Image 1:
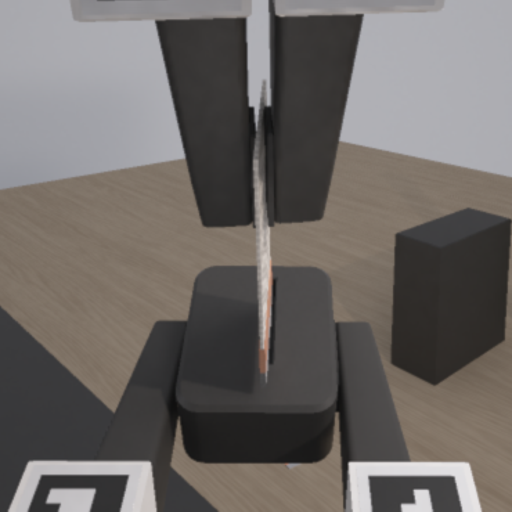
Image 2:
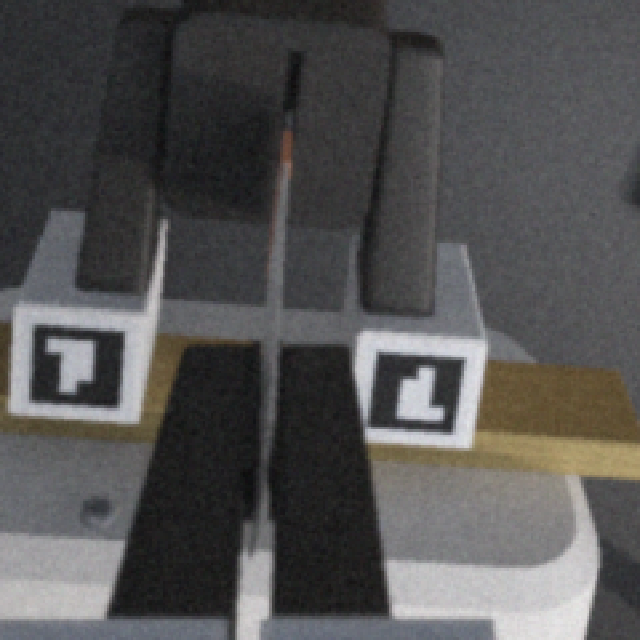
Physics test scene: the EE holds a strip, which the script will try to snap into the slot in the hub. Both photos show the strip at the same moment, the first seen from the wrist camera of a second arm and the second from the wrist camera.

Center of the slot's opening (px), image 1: (269, 317)
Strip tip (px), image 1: (266, 339)
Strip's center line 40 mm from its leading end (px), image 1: (261, 158)
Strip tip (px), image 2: (281, 171)
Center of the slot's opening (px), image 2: (288, 116)
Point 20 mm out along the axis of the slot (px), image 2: (283, 218)
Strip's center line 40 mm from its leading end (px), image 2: (264, 428)
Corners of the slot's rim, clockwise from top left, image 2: (289, 51), (303, 52), (288, 178), (274, 177)
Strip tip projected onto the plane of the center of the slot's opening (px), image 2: (282, 159)
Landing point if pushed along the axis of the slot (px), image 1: (266, 348)
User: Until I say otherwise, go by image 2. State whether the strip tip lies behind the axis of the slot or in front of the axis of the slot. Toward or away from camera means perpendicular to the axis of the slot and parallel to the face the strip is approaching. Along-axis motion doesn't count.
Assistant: Behind
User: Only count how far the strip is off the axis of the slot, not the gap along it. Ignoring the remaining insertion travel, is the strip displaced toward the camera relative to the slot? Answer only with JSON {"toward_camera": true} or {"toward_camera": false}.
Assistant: {"toward_camera": false}
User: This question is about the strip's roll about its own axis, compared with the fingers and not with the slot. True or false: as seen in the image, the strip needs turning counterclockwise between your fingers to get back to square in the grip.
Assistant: True
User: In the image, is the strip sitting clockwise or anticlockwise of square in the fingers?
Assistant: clockwise
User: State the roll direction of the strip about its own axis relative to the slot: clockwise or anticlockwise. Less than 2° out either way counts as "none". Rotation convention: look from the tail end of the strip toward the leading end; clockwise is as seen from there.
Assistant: none
